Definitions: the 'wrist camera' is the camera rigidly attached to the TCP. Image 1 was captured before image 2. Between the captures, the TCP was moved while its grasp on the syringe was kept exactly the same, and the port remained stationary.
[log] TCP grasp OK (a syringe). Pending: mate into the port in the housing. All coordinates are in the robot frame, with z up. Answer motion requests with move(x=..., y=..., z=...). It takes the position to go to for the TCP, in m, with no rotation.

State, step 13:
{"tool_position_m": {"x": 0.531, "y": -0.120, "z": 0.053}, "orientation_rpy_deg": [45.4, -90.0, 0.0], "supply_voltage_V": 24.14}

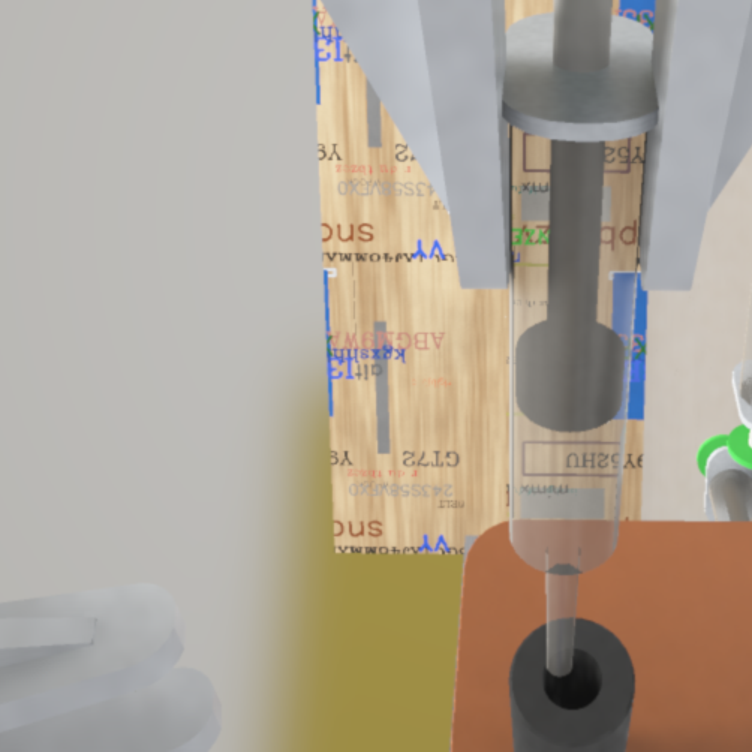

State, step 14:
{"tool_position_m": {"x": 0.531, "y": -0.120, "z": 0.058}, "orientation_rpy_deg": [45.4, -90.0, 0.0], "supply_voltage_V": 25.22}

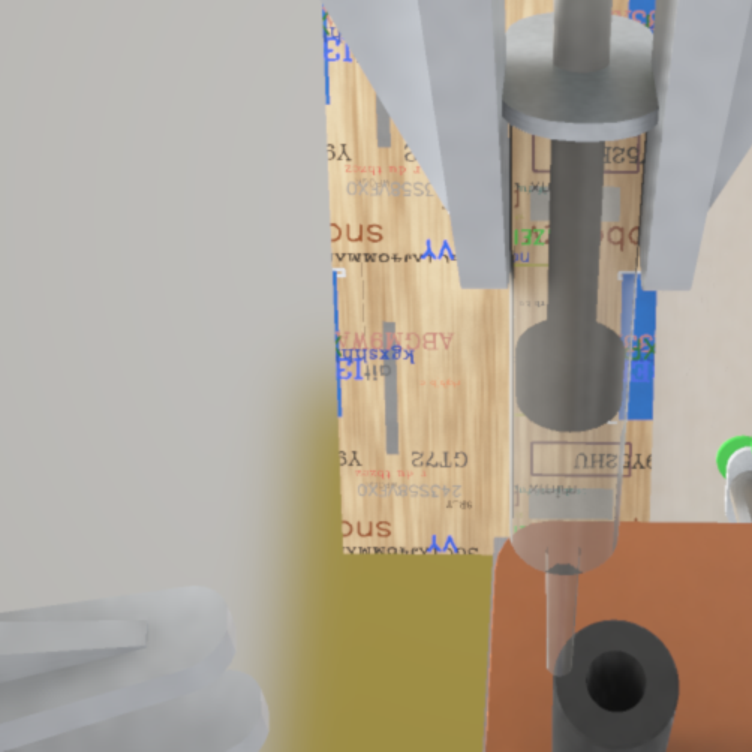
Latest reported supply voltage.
25.22 V
